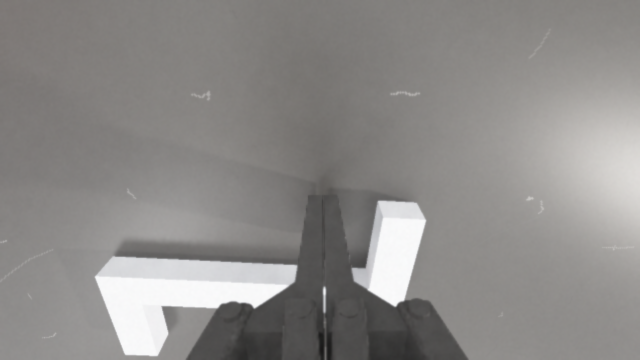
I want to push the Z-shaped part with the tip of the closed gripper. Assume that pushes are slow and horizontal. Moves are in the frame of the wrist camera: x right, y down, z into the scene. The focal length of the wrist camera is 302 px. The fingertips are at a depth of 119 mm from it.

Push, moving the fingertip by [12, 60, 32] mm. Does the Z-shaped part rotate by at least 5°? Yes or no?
Yes

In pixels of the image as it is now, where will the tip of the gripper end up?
[346, 333]

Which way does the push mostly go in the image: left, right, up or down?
down

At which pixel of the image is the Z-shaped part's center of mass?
[256, 286]

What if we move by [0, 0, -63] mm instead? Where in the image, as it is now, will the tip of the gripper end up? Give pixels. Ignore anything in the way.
[327, 267]
